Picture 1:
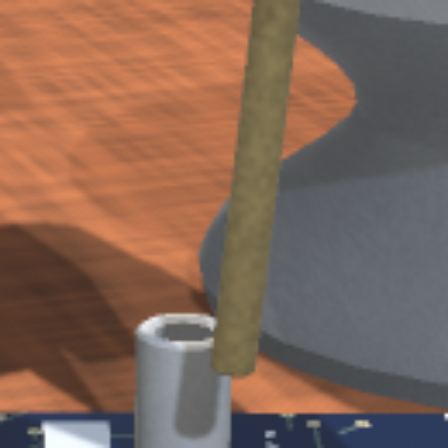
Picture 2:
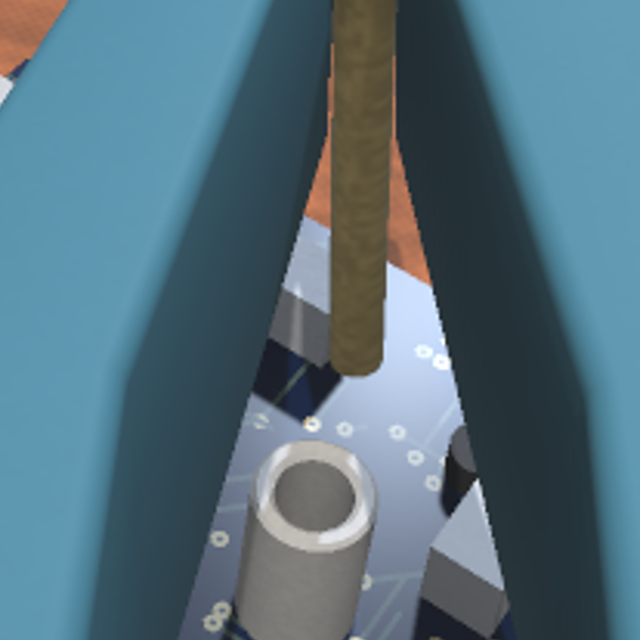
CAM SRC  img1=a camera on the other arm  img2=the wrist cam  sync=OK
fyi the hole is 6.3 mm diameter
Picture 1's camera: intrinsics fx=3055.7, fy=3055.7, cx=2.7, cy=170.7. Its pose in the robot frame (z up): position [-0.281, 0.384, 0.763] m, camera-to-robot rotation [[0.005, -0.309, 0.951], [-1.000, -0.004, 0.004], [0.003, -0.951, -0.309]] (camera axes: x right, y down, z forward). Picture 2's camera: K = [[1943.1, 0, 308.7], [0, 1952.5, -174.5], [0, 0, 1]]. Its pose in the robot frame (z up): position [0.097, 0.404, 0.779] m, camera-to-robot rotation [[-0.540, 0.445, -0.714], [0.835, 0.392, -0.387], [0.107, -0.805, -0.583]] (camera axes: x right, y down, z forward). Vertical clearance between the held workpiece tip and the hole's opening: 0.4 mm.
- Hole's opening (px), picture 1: x=184, y=328
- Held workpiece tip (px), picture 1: x=232, y=370
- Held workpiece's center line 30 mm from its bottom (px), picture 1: x=267, y=75
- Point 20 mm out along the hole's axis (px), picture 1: x=189, y=142
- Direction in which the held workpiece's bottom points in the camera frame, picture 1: [-0.09, 0.96, 0.26]
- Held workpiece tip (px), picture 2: x=355, y=358
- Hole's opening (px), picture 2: x=315, y=491
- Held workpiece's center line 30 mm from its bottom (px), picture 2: x=362, y=86
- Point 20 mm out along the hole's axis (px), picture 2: x=346, y=318
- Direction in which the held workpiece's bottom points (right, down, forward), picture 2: [0.00, 0.81, 0.58]
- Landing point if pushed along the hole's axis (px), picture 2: x=355, y=361
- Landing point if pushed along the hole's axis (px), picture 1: x=232, y=373
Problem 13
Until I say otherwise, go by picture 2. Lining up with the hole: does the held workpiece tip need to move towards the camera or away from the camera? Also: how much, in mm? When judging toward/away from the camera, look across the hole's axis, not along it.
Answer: Towards, 12.9 mm
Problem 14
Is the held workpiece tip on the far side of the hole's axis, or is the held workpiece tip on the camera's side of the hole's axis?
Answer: Far side
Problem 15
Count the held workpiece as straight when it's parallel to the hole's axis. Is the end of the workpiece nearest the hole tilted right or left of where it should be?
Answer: right
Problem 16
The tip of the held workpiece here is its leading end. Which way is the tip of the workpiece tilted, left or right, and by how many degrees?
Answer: Right, 6 degrees
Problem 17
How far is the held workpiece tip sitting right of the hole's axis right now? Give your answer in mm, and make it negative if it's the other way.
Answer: 1.3
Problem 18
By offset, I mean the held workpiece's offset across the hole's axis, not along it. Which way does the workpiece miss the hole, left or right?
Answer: right
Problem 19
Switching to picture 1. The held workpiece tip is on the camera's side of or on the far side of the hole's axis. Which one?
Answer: Camera's side
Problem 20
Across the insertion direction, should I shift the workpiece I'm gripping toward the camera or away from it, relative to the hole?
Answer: I should shift it away from the camera.
